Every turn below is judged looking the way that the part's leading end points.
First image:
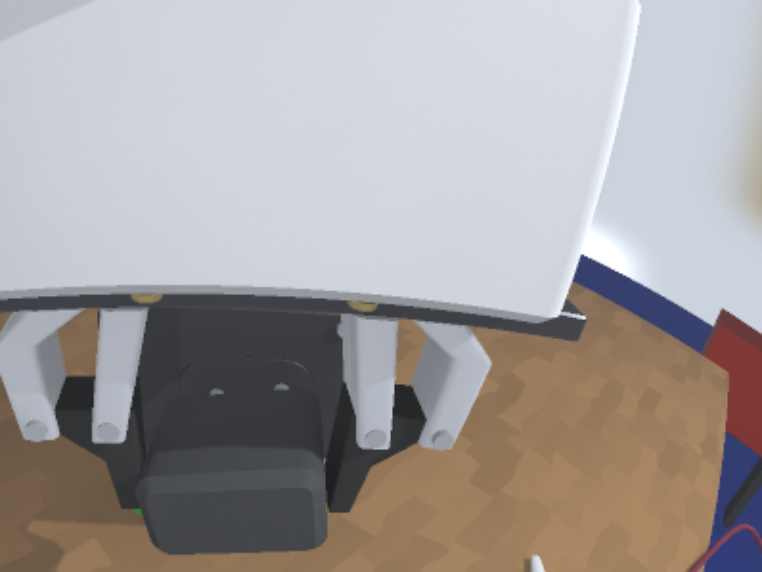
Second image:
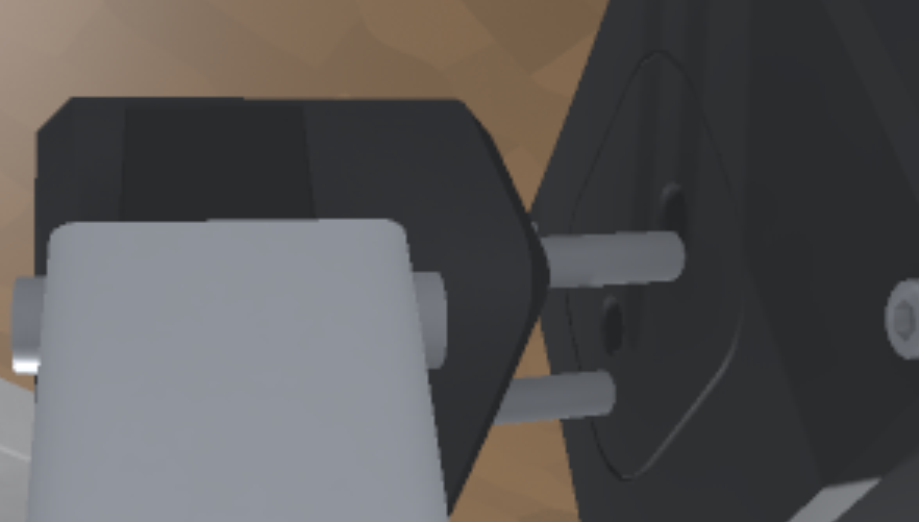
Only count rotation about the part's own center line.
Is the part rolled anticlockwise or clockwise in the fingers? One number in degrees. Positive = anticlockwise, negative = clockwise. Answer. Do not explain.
+11

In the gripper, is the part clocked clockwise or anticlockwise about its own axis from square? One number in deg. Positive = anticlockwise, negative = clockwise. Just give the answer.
+11
